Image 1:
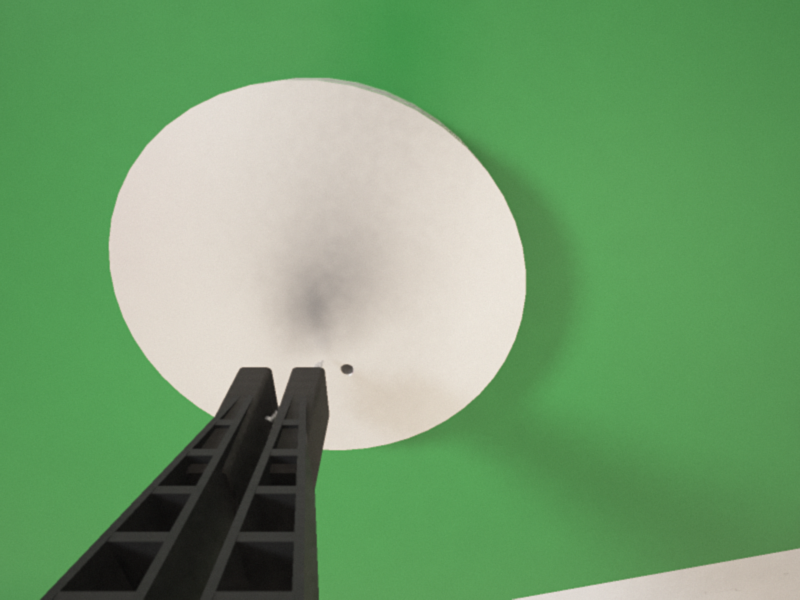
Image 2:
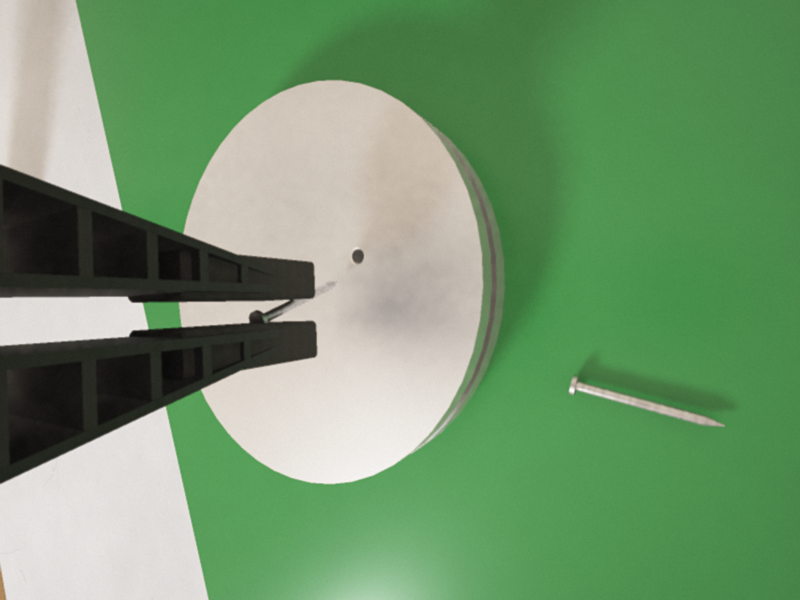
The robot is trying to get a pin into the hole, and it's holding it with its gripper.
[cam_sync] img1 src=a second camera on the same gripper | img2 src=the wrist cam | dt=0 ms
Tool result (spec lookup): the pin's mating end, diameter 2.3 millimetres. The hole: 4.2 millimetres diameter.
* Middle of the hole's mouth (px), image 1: (347, 370)
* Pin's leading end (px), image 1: (323, 359)
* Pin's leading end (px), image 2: (337, 281)
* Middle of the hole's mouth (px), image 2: (357, 256)
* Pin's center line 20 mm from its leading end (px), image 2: (289, 305)
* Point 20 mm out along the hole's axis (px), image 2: (307, 249)
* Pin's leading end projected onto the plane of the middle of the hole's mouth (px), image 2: (342, 281)
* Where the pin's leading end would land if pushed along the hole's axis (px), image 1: (324, 356)

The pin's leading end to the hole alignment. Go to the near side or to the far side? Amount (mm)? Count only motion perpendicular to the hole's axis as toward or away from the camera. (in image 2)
4.5 mm to the near side

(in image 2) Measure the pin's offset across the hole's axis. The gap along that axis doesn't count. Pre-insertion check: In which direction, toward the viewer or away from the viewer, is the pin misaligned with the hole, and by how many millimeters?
Away from the viewer, 4.5 mm

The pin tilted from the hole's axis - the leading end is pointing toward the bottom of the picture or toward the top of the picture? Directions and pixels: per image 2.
Up
